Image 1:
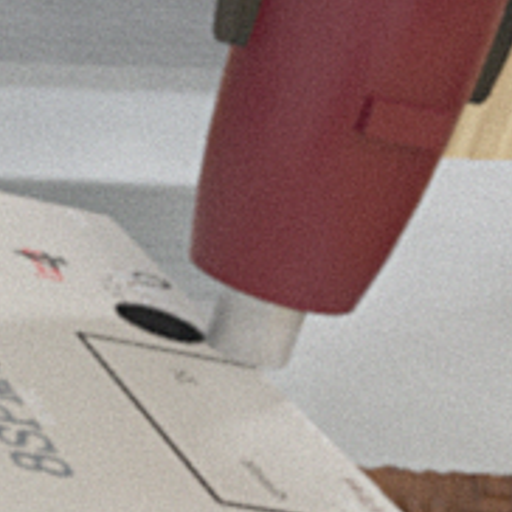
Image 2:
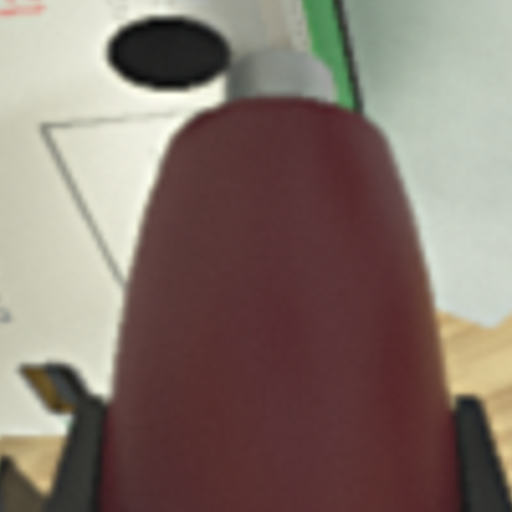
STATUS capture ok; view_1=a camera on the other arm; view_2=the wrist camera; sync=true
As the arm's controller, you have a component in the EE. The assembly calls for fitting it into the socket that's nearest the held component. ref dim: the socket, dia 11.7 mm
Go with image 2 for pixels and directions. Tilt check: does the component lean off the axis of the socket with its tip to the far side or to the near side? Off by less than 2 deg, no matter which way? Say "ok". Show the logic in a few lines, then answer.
Tip at x=278, y=80
30 mm back along its center line: x=279, y=347
If it were straight, that would be at x=292, y=347
The difference has a component of 0.7 px to the near side
At about 4.94 px/mm, that's 0.7 / 4.94 = 0.1 mm
Its back end leans asin(0.1 / 30) = 0° that way
Final answer: ok
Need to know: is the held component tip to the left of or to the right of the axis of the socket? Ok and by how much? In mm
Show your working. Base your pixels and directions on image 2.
Tip at x=278, y=80, socket at x=168, y=55
Gap along the axis ≈ 0.3 mm
Pushed straight in, it lands at x=278, y=78
Its miss has a component of 109.7 px right
Scale that way ≈ 10.1 px/mm
Offset = 109.7 / 10.1 = 10.9 mm
Final answer: 10.9 mm right
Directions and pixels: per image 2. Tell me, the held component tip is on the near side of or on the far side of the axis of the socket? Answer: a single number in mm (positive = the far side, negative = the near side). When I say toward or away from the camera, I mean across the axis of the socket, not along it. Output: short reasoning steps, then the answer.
Image 2: tip at x=278, y=80, socket at x=168, y=55
Image 1: tip at x=245, y=352, socket at x=159, y=322
Let g be the gap along the axis, d the offset away from image 2's camera, and s the offset to the right in image 2
s ≈ 10.9 mm
In image 2 it looks 2.4 mm out along the axis: 0.79 g + 0.62 d - 0.03 s = 2.4
In image 1 it looks 0.3 mm out along the axis: 0.96 g - 0.26 d + 0.09 s = 0.3
Solving: g = 0.4 mm, d = 3.9 mm
Final answer: 3.9
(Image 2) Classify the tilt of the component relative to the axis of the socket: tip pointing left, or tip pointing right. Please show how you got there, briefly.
Tip at x=278, y=80
30 mm back along its center line: x=279, y=347
If it were straight, that would be at x=292, y=347
The difference has a component of 13.0 px left
At about 11.52 px/mm, that's 13.0 / 11.52 = 1.1 mm
Its back end leans asin(1.1 / 30) = 2° that way, so its tip points right
Final answer: right
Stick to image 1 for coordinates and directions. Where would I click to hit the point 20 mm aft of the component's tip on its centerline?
x=299, y=205
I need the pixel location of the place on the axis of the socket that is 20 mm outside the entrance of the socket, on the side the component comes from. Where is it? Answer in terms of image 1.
x=215, y=177
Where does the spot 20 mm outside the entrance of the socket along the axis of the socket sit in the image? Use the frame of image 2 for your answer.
x=165, y=228
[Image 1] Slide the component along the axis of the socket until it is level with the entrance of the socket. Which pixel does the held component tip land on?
x=244, y=354
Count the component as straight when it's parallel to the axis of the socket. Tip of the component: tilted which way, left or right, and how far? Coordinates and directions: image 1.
2° to the right
